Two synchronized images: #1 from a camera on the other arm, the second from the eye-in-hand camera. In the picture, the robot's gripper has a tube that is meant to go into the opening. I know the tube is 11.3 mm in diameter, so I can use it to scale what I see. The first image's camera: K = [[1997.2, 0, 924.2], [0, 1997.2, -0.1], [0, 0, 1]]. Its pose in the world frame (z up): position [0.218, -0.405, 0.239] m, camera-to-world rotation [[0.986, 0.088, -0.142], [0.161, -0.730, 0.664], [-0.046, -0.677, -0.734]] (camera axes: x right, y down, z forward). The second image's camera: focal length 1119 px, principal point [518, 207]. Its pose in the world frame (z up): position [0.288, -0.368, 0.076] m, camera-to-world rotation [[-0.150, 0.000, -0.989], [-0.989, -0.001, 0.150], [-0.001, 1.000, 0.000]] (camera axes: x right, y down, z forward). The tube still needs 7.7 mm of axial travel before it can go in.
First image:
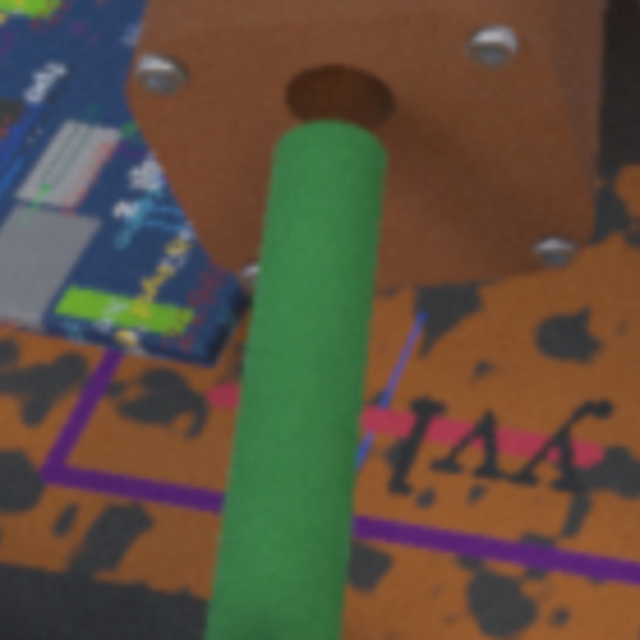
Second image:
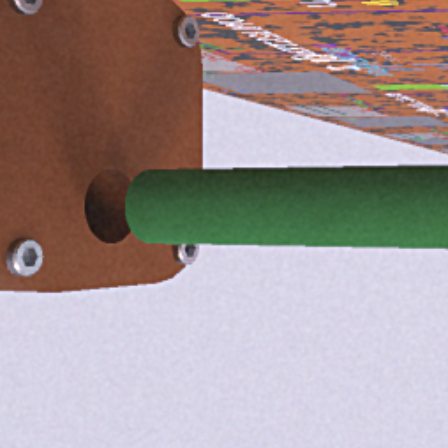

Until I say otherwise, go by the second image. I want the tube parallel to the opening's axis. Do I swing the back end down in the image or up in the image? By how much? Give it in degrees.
0°
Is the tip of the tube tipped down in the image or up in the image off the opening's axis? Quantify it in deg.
0°
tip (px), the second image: [151, 206]
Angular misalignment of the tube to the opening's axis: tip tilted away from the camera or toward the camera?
away
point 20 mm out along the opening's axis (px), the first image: [315, 251]
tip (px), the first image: [331, 156]
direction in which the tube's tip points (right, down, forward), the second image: [-0.91, 0.00, 0.41]
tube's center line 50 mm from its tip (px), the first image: [278, 598]
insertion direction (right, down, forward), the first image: [-0.07, -0.73, 0.68]
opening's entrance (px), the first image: [340, 100]
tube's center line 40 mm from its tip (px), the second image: [377, 206]
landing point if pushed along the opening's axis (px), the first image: [340, 100]
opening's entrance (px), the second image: [111, 206]
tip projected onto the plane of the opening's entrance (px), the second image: [111, 206]
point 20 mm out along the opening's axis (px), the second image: [218, 206]
